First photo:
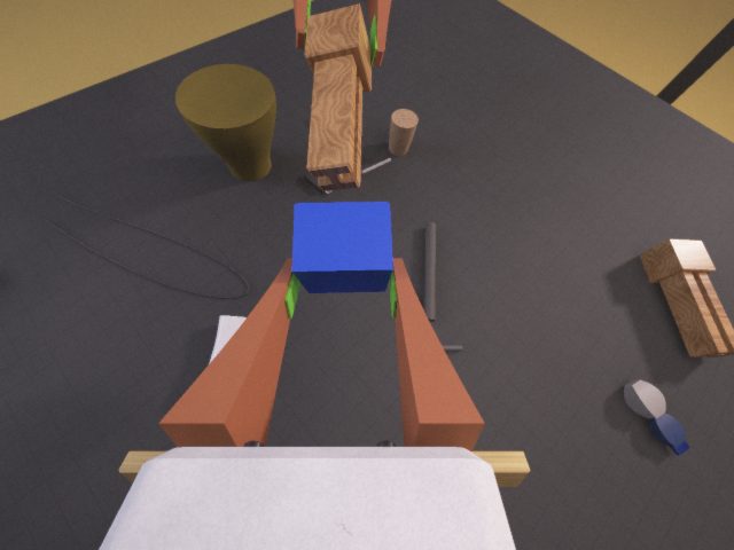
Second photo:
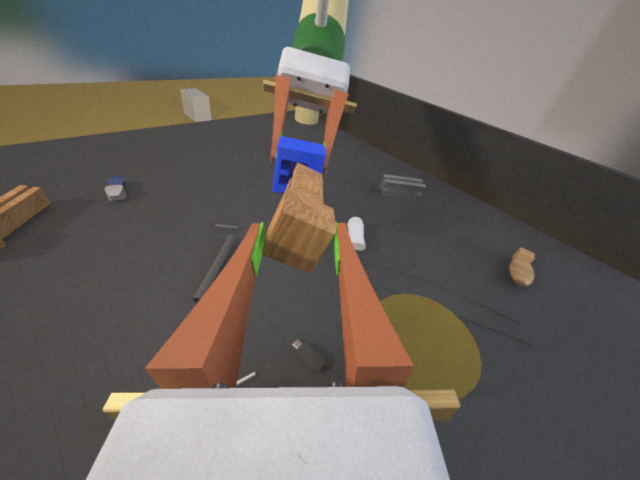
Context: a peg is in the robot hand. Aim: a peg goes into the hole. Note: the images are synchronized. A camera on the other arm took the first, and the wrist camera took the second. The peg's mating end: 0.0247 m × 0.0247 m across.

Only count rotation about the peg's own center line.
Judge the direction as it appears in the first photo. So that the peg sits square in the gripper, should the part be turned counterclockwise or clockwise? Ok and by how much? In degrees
Clockwise, 27°

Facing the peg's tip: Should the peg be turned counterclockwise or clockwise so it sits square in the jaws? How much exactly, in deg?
Clockwise, 27°

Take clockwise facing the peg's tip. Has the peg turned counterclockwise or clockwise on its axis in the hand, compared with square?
Counterclockwise

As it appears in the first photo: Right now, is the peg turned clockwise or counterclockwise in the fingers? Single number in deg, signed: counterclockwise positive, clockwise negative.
+27
